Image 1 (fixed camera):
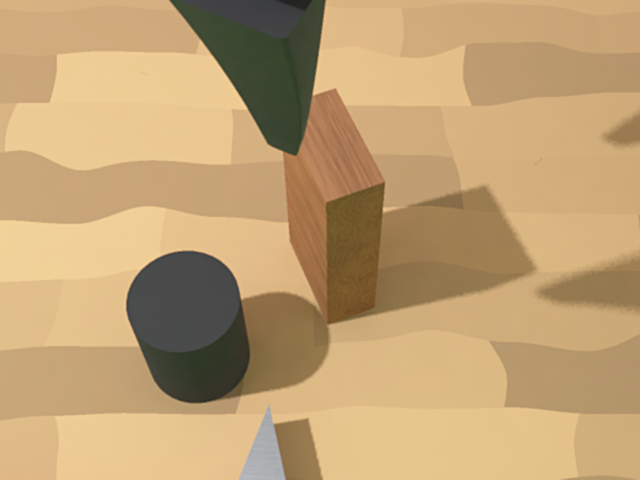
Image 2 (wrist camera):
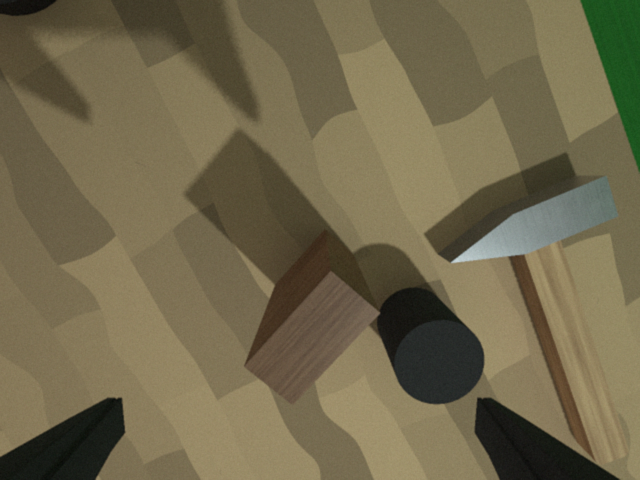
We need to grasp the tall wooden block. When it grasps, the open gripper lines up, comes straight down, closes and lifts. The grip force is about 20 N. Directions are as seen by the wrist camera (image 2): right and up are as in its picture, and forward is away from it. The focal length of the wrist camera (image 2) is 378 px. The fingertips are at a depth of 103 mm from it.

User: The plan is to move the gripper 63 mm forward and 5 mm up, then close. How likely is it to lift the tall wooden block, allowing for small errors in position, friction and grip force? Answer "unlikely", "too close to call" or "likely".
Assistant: likely

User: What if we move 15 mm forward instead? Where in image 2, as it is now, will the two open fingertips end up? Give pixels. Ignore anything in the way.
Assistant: [148, 393] and [456, 393]

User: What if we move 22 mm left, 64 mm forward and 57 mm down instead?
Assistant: [148, 476] and [365, 475]

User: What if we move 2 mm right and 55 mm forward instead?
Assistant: [196, 354] and [425, 354]

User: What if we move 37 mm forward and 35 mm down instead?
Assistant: [176, 463] and [434, 463]

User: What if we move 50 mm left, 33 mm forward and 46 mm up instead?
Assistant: [32, 244] and [300, 245]

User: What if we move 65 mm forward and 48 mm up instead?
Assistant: [199, 240] and [415, 241]

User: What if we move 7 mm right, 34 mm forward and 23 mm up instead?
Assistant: [191, 308] and [455, 308]

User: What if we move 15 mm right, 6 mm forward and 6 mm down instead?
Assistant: [186, 425] and [518, 425]
